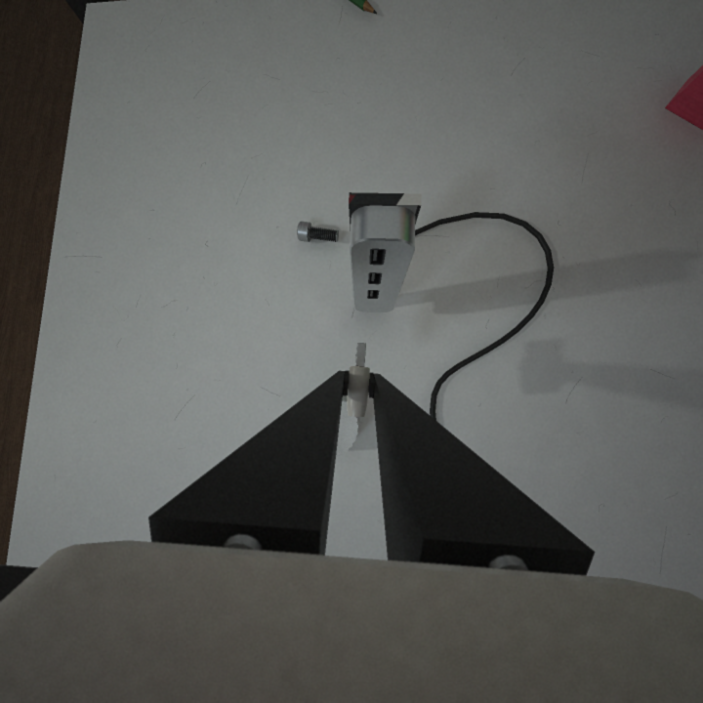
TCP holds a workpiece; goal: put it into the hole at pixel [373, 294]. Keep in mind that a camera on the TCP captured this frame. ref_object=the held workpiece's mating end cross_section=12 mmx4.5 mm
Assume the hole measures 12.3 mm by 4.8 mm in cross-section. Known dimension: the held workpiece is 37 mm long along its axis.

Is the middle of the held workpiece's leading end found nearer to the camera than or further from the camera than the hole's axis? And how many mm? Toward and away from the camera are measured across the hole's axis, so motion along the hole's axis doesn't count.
10.8 mm nearer
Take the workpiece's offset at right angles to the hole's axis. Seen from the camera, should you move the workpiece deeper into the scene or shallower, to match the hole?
Deeper
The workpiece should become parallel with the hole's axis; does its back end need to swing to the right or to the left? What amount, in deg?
2 degrees right
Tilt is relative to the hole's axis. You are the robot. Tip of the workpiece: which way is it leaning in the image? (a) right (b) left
a
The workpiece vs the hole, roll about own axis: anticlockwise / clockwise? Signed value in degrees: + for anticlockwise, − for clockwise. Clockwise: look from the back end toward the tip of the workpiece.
-3
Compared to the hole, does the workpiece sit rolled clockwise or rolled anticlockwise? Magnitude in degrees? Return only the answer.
3 degrees clockwise
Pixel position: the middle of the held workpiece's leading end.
(361, 344)
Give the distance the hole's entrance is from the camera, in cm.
16.8 cm
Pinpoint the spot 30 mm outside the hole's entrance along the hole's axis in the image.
(371, 345)
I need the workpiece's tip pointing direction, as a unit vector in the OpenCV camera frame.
[0.08, -0.99, 0.12]
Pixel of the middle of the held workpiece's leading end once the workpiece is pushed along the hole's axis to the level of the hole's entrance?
(363, 287)
